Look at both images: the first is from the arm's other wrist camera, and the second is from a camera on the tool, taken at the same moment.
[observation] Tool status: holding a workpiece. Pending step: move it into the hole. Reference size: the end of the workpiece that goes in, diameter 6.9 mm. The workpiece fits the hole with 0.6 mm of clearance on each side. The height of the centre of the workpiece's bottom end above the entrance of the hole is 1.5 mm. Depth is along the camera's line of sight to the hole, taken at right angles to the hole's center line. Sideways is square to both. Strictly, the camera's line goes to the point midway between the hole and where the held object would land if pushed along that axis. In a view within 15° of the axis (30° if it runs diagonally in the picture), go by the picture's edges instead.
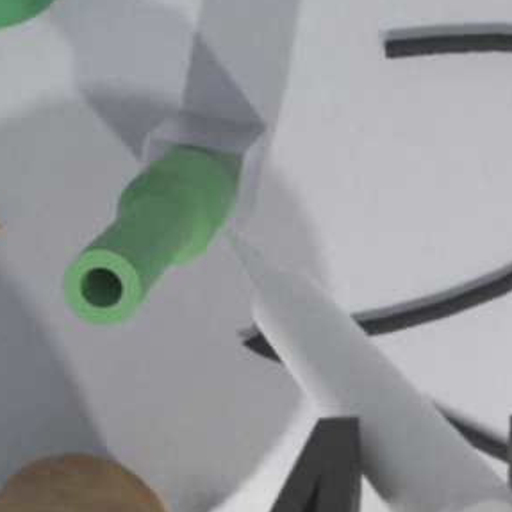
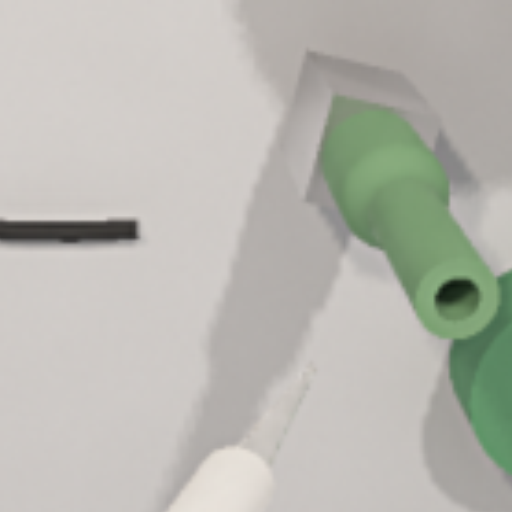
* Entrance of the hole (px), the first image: (101, 287)
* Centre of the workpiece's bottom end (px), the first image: (224, 226)
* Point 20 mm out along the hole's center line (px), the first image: (70, 320)
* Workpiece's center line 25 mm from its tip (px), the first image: (255, 263)
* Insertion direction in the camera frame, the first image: [-0.01, -0.27, 0.96]
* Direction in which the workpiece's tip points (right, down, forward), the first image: [-0.37, -0.28, 0.89]
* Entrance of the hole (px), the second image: (457, 299)
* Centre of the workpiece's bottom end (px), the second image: (312, 366)
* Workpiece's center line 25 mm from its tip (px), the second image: (275, 423)
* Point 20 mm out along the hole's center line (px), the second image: (485, 345)
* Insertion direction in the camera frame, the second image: [0.03, -0.21, 0.98]
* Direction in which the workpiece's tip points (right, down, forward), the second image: [0.38, -0.15, 0.91]
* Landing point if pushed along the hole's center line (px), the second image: (311, 363)
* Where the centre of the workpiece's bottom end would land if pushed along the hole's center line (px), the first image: (226, 224)
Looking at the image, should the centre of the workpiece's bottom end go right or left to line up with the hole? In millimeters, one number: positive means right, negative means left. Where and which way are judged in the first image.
-25
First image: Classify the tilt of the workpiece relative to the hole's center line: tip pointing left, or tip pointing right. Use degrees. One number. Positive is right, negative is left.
-21
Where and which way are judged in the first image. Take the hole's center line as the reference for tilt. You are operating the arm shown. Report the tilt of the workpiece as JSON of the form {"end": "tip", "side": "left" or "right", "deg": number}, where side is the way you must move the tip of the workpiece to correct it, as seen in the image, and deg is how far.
{"end": "tip", "side": "right", "deg": 21}
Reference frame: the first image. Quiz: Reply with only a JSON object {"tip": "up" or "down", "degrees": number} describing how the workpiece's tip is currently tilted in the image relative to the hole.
{"tip": "up", "degrees": 2}
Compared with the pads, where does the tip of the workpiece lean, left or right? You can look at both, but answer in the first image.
Left
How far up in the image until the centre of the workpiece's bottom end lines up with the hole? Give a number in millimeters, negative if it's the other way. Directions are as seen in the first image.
-12
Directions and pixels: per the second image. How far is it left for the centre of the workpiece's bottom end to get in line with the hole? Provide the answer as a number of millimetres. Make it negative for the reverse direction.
-27
